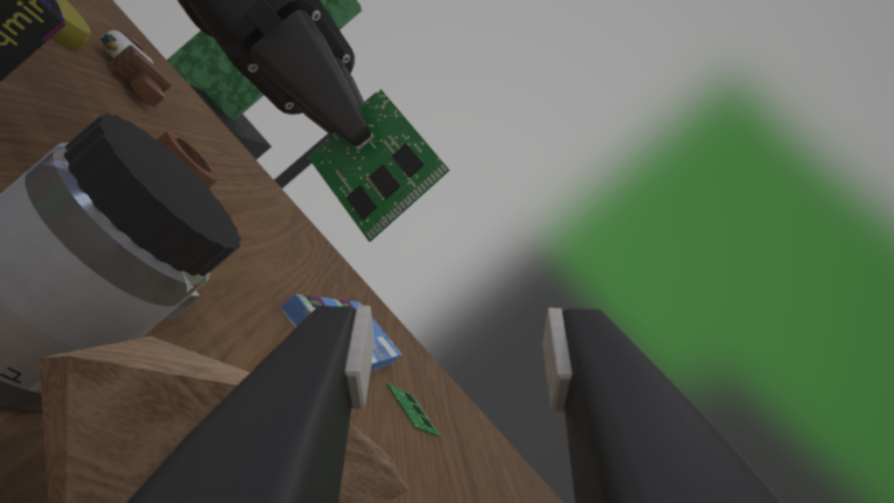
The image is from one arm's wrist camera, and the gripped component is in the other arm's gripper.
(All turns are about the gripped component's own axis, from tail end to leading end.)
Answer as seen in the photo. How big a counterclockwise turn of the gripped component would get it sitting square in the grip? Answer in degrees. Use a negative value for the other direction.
-7
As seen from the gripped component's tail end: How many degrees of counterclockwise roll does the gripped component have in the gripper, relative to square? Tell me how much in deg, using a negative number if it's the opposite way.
-7
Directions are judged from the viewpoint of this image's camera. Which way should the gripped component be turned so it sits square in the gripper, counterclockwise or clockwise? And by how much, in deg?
clockwise, 7°
